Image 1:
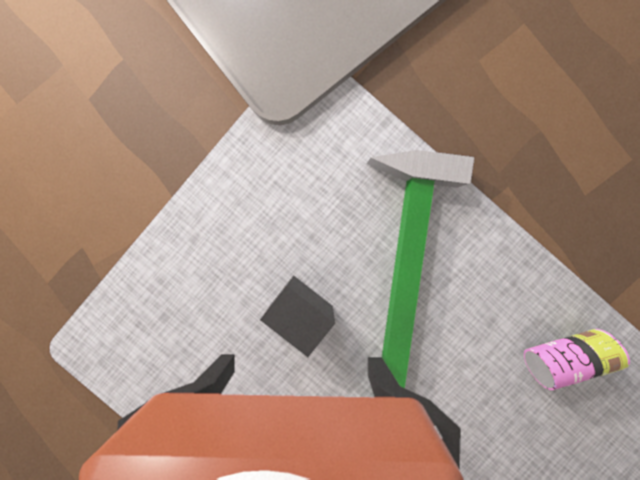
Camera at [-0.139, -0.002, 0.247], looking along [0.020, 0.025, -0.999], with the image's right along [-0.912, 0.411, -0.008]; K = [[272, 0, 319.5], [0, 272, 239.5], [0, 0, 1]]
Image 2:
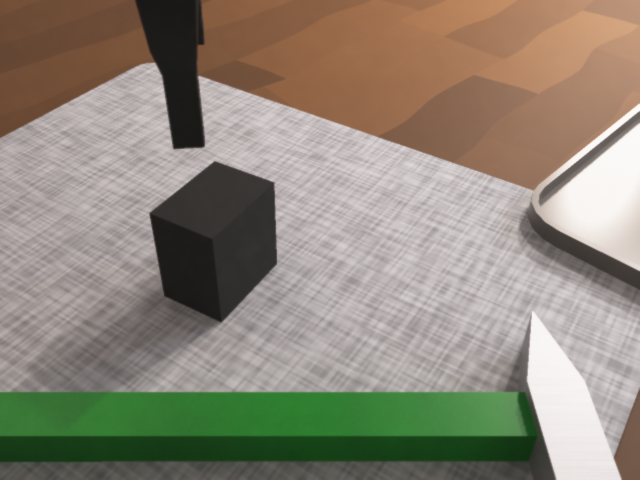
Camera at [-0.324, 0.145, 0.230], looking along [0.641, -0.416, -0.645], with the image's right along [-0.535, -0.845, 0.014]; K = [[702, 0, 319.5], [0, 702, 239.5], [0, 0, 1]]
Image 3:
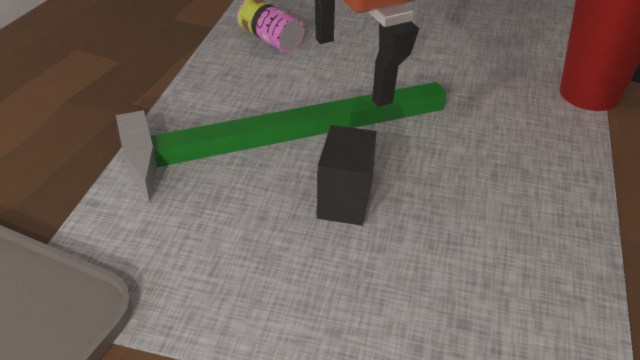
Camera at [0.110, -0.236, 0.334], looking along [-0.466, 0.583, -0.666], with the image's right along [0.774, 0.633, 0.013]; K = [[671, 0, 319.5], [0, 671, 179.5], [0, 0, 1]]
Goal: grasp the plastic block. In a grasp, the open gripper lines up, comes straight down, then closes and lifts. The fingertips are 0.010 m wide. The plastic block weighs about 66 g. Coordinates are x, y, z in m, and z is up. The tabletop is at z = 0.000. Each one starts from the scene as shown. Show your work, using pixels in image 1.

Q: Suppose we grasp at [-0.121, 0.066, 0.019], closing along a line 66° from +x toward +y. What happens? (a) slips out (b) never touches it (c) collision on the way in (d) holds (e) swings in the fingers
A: Open fingertips: [334, 354] and [334, 272]
Their height above the table: 0.019 m
Way in: clear.
The fingers overlap it by 0.029 m from their tips.
They meet a corner or a slope.
That's too steep for friction to hold.
Answer: a

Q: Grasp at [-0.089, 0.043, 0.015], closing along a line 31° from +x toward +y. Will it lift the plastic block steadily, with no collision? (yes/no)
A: Open fingertips: [267, 335] and [313, 269]
Their height above the table: 0.015 m
Way in: clear.
The fingers overlap it by 0.033 m from their tips.
Width at the pads: 0.032 m
Once gripped, the pads press on it head-on.
Weight: about 66 g
Center of mass: [300, 312], 0.010 m horizontally from the middle of where it's gripped
The pads can hold that.
Answer: yes

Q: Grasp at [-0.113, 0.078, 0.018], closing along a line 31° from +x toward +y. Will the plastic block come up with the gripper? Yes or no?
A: Open fingertips: [308, 363] and [355, 296]
Their height above the table: 0.018 m
Way in: clear.
Between the pads: nothing. They close 0.003 m to the side of it.
Answer: No
